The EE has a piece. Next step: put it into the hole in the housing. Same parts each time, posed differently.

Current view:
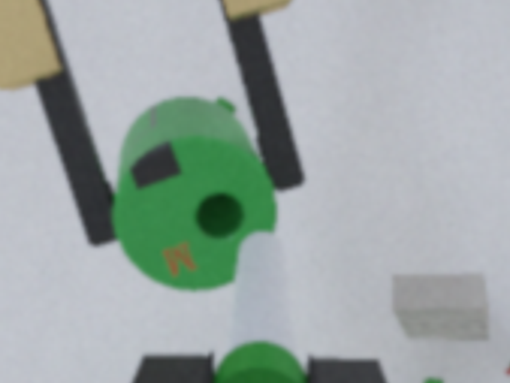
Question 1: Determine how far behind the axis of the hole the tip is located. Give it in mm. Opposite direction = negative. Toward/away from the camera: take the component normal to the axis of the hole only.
+5.1
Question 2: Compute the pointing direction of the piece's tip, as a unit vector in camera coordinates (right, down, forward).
[0.03, -0.26, 0.97]

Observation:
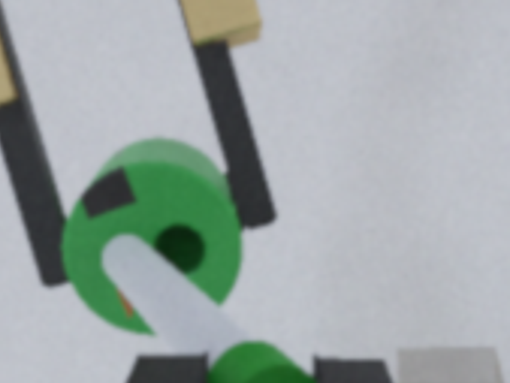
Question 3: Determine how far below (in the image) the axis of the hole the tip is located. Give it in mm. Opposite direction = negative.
+0.7
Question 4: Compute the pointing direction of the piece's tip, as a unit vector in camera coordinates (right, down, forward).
[-0.34, -0.24, 0.91]

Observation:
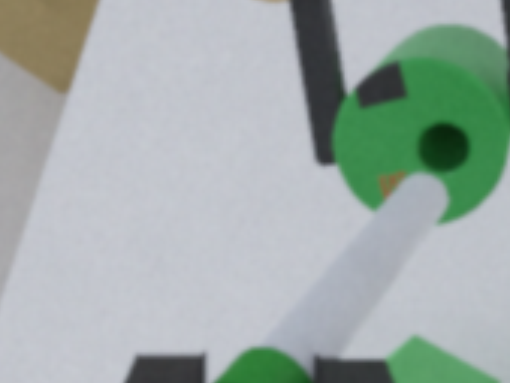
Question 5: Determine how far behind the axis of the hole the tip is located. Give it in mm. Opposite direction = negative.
+5.0
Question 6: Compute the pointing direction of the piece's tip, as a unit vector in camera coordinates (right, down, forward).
[0.44, -0.41, 0.80]

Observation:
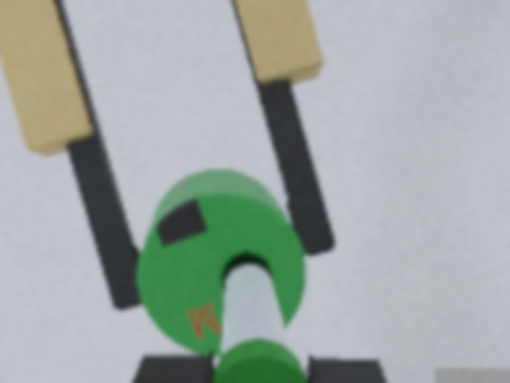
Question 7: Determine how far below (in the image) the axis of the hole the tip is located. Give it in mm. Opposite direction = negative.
+0.2
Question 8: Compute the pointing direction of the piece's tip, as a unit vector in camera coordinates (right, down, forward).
[-0.01, -0.15, 0.99]

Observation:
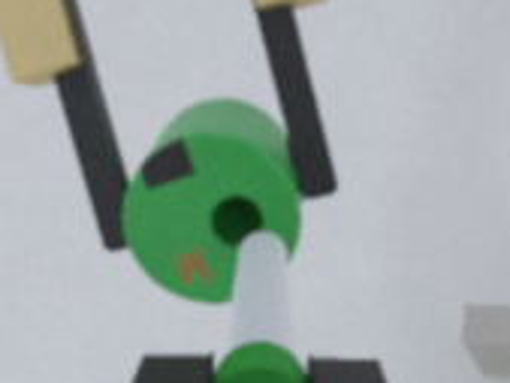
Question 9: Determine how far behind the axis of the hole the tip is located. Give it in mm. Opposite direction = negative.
+7.6
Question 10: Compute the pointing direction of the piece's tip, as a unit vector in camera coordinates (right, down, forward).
[0.03, -0.26, 0.97]
